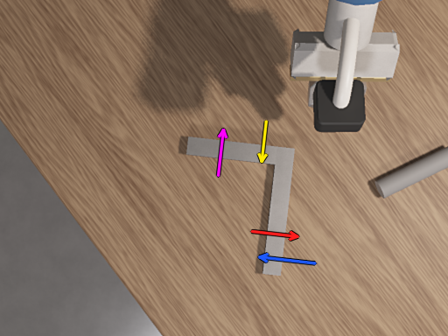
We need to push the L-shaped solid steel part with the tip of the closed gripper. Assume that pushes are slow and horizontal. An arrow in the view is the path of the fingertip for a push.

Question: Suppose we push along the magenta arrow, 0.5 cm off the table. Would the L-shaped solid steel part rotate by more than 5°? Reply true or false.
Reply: true
